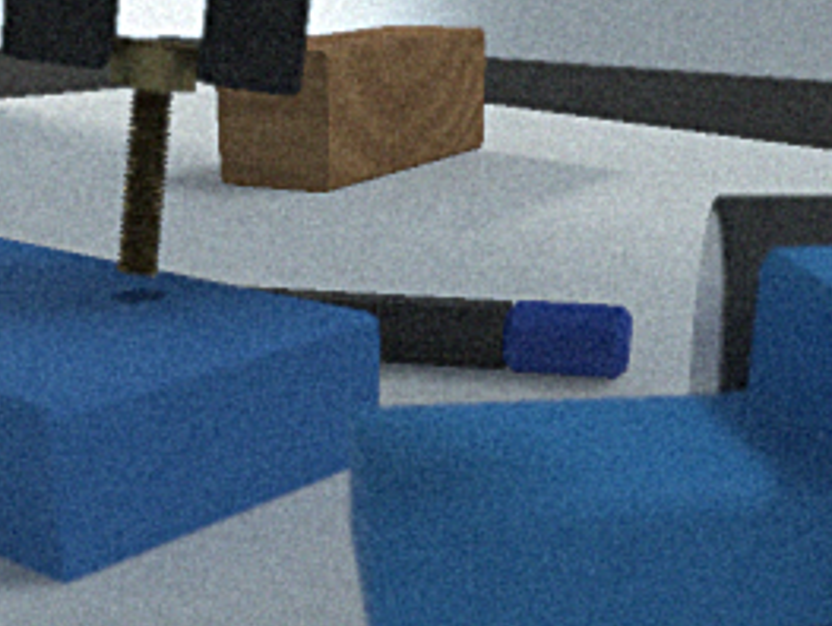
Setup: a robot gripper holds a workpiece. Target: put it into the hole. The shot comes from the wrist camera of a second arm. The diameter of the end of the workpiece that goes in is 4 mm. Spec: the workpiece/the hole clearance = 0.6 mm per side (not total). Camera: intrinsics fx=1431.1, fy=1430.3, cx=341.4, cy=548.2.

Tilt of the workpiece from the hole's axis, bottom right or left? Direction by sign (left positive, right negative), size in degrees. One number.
+9
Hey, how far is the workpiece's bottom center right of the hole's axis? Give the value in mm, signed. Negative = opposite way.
0.0
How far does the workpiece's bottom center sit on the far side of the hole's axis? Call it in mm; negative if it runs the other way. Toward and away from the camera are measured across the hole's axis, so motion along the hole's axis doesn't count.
-1.3
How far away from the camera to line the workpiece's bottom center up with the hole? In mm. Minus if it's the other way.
+1.3
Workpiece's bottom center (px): [137, 272]
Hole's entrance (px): [138, 296]
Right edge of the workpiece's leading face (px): [158, 274]
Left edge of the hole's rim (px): [110, 297]
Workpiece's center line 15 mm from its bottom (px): [151, 105]
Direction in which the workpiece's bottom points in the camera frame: [-0.14, 0.92, 0.38]
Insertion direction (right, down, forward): [0.02, 0.92, 0.40]
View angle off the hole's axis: 77 degrees
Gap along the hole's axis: 2.6 mm
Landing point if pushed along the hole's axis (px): [139, 299]
